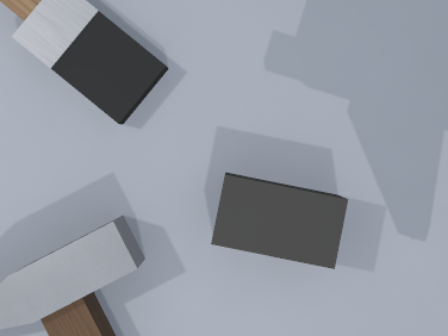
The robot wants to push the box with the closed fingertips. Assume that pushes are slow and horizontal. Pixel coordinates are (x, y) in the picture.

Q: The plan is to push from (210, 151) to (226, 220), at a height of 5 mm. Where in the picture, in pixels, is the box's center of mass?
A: (277, 218)

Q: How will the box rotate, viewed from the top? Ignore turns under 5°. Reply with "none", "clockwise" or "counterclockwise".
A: counterclockwise
